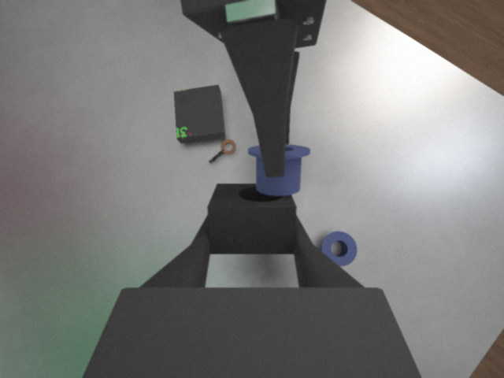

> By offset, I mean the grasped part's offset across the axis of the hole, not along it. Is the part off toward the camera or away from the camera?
away from the camera
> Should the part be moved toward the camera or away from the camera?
toward the camera
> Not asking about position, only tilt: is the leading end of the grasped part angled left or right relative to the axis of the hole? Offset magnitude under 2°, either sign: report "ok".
ok
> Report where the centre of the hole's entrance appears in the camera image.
(261, 193)
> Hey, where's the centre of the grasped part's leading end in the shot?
(278, 188)
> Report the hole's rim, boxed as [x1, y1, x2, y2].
[238, 186, 284, 201]
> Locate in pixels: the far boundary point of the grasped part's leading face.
(277, 181)
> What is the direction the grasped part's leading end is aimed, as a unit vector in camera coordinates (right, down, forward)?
[0.01, 0.95, 0.32]
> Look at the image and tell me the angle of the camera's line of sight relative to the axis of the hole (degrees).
70
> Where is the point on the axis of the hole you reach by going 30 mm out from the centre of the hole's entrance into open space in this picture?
(261, 143)
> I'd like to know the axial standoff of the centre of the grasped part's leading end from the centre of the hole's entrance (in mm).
1.7
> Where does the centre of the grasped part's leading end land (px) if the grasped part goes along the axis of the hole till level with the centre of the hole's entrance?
(277, 190)
